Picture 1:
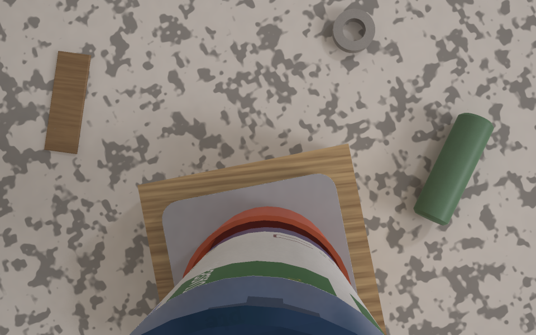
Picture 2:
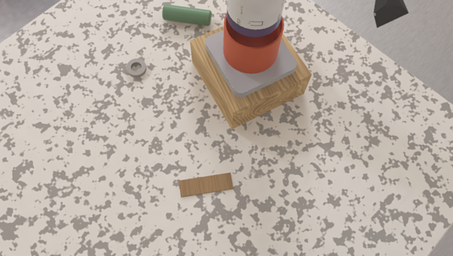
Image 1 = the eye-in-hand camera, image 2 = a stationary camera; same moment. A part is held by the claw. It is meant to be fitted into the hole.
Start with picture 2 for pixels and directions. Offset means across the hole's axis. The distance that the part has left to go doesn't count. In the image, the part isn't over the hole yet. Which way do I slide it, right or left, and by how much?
Right, 1.5 mm
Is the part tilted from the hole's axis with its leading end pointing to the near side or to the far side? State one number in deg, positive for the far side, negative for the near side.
0
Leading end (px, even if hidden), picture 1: (267,309)
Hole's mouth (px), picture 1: (265,302)
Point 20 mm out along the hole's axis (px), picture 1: (264,317)
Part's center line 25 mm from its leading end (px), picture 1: (265,331)
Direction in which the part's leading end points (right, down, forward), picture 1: [0.02, 0.02, 1.00]
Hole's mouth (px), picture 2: (254,23)
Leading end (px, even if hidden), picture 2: (253,15)
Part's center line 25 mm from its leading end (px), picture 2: (255,0)
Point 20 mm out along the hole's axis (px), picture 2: (255,12)
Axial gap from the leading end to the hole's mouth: 13.9 mm
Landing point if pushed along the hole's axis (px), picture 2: (252,23)
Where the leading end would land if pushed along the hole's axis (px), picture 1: (268,299)
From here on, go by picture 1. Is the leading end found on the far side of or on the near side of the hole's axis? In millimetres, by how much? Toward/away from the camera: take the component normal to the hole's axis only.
Near side, 1.3 mm
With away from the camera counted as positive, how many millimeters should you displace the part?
1.3 mm
